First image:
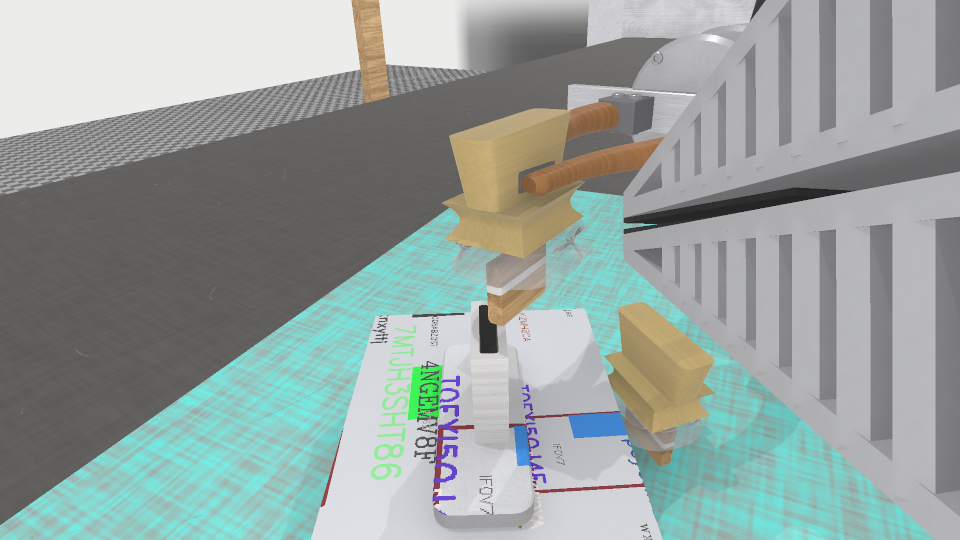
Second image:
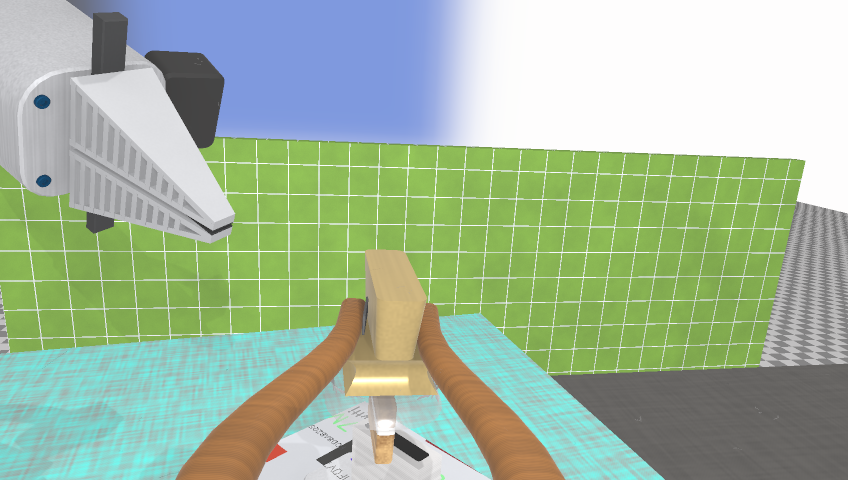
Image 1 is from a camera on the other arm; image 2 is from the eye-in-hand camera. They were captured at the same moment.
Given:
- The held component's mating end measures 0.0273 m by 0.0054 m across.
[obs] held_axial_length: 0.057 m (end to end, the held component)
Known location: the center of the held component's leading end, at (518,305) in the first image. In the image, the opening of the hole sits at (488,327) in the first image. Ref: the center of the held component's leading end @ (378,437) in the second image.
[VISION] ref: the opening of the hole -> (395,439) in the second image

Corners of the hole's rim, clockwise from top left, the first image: (478,305), (495,304), (498,353), (479,353)
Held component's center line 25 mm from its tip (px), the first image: (516,232)
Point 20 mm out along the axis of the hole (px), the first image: (486,272)
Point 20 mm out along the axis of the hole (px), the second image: (398,387)
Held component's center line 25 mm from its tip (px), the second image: (384,368)
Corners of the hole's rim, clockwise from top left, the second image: (363,425), (375,419), (430,454), (418,462)
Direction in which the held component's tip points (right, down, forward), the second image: [-0.09, 0.96, 0.27]
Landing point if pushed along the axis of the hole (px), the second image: (378,454)
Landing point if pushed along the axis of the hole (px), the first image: (518,322)
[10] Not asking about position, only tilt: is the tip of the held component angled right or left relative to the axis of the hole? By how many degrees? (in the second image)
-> 2° left
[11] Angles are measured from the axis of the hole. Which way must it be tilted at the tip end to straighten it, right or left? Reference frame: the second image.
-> right
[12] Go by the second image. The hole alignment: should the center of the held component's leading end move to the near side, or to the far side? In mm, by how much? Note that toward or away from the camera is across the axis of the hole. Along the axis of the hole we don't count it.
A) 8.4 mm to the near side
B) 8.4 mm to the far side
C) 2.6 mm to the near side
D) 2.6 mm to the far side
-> B
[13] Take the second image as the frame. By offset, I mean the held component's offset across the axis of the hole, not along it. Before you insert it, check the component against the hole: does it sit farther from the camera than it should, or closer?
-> Closer
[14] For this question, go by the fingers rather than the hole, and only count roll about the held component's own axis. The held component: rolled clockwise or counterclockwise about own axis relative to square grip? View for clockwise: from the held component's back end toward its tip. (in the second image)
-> Counterclockwise
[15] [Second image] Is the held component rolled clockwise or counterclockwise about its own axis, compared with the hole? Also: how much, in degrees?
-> 36° clockwise
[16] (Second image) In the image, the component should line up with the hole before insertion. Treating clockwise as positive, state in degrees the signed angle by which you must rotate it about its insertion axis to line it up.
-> -36°
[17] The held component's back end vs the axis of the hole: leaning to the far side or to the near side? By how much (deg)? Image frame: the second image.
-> 1° to the near side
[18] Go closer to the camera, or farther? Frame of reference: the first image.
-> Closer.
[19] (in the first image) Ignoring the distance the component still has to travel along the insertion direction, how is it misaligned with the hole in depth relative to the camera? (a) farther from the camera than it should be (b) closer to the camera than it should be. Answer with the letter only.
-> a
